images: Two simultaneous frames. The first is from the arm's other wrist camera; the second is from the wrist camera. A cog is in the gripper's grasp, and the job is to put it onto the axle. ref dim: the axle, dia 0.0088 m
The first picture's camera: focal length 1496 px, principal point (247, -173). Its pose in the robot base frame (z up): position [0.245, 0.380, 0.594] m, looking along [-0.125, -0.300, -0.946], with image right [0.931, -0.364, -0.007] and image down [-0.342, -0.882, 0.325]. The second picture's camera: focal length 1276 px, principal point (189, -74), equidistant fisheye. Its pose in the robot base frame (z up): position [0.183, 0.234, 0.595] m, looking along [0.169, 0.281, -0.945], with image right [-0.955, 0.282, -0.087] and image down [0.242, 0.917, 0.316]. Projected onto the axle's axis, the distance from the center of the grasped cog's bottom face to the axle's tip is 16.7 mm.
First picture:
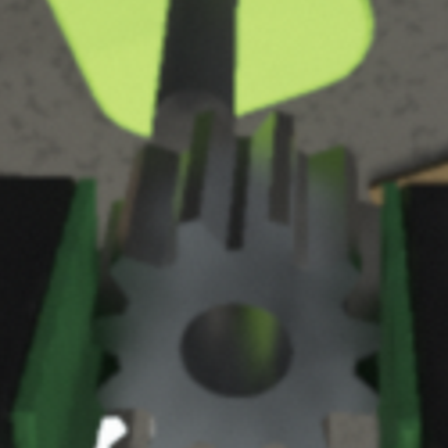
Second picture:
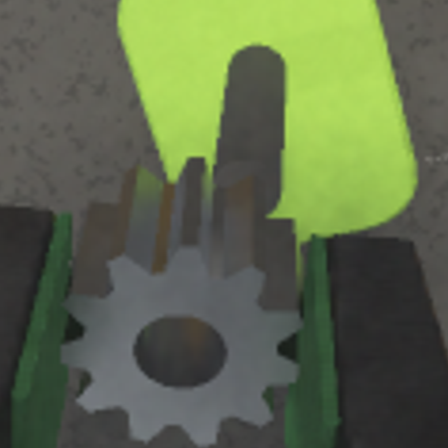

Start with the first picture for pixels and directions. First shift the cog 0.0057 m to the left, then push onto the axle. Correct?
No. Swing the cog's rear end 2 deg to the right, pivoting on its leading end. Then make that move, and slide it straight on.

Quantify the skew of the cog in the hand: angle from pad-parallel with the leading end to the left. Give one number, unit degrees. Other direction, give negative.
0
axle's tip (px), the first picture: (192, 128)
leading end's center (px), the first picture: (246, 227)
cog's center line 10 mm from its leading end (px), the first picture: (241, 294)
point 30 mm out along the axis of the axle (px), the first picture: (178, 311)
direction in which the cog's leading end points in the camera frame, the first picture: [0.05, -0.32, 0.95]
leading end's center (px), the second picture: (188, 256)
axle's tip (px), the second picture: (245, 191)
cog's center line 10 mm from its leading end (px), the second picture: (184, 308)
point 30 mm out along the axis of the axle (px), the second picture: (231, 338)
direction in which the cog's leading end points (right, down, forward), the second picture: [0.05, -0.32, 0.95]
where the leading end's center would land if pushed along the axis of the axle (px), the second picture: (200, 181)
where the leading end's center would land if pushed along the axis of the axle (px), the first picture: (247, 134)

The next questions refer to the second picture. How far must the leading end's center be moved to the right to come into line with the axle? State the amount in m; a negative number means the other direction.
0.0057

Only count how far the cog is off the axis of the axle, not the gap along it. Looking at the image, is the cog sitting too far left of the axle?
Yes

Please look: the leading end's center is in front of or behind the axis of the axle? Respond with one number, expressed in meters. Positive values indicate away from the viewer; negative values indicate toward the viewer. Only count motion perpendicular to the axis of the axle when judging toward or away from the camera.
-0.0006
